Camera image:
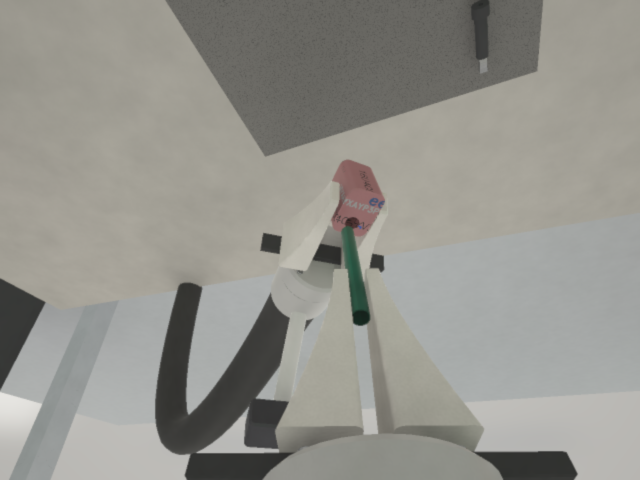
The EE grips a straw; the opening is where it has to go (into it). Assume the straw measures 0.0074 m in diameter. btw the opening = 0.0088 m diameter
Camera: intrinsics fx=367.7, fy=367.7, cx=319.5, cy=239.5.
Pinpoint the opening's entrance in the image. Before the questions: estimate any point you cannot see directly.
(352, 223)
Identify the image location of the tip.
(347, 232)
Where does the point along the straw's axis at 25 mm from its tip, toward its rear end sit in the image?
(350, 250)
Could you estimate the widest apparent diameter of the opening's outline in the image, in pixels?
15
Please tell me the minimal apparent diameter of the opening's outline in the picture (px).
12
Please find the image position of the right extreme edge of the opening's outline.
(359, 221)
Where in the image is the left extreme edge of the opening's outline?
(345, 225)
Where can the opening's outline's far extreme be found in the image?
(353, 228)
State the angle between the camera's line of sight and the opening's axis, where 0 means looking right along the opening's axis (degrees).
38
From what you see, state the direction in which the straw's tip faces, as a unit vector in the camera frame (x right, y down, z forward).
[0.01, -0.39, 0.92]
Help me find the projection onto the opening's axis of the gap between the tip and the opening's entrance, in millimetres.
10.0
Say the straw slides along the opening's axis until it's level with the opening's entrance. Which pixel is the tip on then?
(344, 222)
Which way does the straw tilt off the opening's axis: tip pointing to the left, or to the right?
Right
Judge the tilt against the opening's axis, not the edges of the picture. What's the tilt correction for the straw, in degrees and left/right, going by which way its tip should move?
2° left
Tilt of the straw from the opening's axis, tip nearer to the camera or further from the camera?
Further
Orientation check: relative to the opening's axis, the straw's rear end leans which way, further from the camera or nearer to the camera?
Nearer
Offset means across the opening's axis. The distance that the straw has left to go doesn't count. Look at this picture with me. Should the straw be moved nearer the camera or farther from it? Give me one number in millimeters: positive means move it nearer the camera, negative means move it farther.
-2.3 mm
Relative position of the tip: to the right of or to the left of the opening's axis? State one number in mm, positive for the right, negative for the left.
-4.0
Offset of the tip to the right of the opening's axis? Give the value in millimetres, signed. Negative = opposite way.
-4.0
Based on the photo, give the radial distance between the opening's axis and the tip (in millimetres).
4.6
